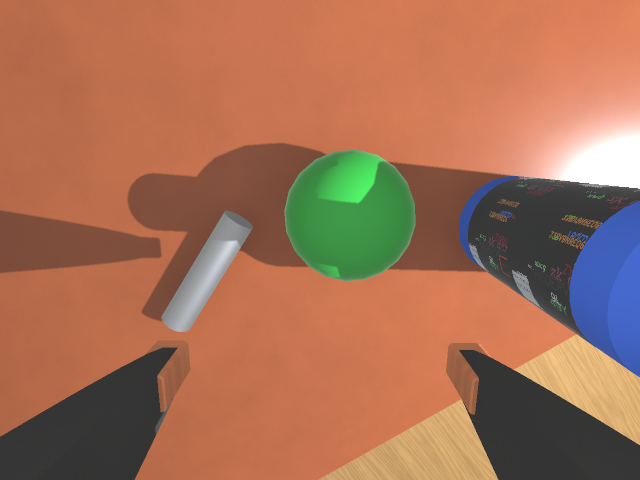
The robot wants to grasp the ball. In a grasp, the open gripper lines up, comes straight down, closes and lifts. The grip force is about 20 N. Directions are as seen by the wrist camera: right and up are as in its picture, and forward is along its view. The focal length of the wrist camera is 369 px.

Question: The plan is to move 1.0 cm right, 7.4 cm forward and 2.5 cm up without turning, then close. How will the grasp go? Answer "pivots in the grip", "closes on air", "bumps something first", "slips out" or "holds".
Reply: slips out

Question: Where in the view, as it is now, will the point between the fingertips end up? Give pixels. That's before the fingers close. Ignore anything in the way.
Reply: (337, 263)

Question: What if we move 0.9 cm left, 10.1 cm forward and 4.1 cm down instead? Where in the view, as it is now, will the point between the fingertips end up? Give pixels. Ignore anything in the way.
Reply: (303, 372)

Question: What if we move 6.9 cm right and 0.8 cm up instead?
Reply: (533, 333)

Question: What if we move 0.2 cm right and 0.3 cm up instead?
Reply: (323, 346)

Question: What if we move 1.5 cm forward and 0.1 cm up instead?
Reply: (318, 342)

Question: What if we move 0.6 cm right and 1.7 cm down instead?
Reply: (338, 411)

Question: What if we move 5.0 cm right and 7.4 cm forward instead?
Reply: (414, 312)

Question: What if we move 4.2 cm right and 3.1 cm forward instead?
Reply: (423, 333)
